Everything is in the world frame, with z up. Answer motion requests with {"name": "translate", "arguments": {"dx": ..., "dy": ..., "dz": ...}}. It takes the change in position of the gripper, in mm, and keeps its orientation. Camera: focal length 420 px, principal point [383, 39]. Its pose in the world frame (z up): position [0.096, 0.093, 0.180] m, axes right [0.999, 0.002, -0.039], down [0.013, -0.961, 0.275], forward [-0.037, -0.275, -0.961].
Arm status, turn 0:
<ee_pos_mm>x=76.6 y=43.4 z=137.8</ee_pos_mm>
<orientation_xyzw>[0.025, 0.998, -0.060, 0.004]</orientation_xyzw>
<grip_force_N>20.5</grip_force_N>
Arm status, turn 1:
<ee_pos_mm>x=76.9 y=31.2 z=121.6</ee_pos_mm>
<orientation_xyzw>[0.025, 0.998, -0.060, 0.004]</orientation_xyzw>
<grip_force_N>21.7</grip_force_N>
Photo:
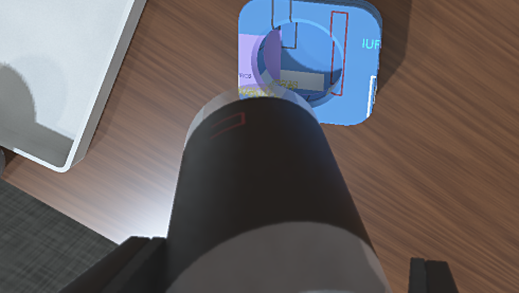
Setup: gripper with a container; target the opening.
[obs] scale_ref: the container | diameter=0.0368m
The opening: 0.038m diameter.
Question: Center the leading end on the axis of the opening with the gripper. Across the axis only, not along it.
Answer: {"name": "translate", "arguments": {"dx": -3.0, "dy": -0.1, "dz": 0.0}}

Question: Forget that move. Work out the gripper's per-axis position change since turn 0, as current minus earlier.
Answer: x=0.3 y=-12.2 z=-16.2

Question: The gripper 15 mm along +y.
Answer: {"name": "translate", "arguments": {"dx": 0.0, "dy": 15.0, "dz": 0.0}}
